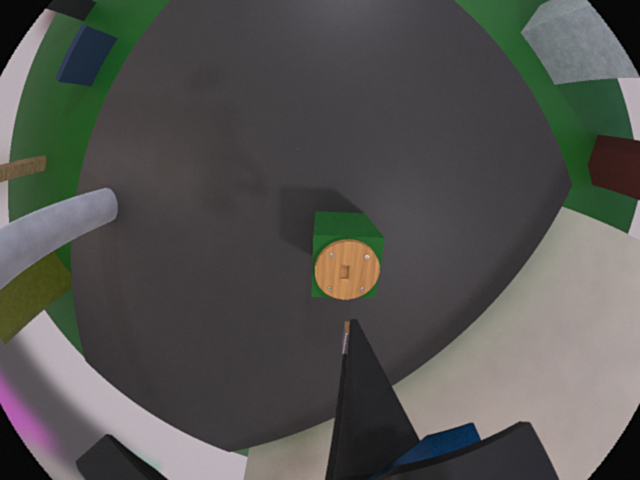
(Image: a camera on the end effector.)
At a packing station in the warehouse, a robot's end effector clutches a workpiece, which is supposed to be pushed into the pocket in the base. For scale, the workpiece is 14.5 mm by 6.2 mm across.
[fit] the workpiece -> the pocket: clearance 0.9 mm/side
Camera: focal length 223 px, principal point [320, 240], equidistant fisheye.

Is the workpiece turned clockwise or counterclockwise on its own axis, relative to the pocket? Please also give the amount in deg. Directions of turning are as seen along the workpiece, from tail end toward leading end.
Clockwise, 3°
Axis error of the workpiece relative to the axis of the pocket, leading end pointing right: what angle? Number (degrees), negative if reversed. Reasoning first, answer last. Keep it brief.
Leading end at [347, 330]
10 mm back along its center line: [348, 336]
If it were straight, that would be at [349, 340]
The difference has a component of 0.2 px left
At about 1.52 px/mm, that's 0.2 / 1.52 = 0.1 mm
Its tail end leans asin(0.1 / 10) = 1° that way, so its leading end points right
Answer: 1
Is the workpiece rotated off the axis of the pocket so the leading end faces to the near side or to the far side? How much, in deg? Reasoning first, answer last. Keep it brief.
Leading end at [347, 330]
10 mm back along its center line: [348, 336]
If it were straight, that would be at [349, 340]
The difference has a component of 3.6 px to the near side
At about 1.02 px/mm, that's 3.6 / 1.02 = 3.5 mm
Its tail end leans asin(3.5 / 10) = 20° that way, so its leading end points to the far side
Answer: Far side, 20°
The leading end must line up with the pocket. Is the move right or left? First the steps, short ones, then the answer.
Leading end at [347, 330], pocket at [345, 272]
Gap along the axis ≈ 86.2 mm
Pushed straight in, it lands at [338, 272]
Its miss has a component of 6.0 px left
Scale that way ≈ 0.97 px/mm
Offset = 6.0 / 0.97 = 6.2 mm
Answer: Right
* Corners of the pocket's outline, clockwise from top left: [341, 265], [349, 265], [348, 279], [340, 279]
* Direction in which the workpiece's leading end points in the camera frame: [0.08, 0.00, 1.00]
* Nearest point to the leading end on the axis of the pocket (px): [356, 330]
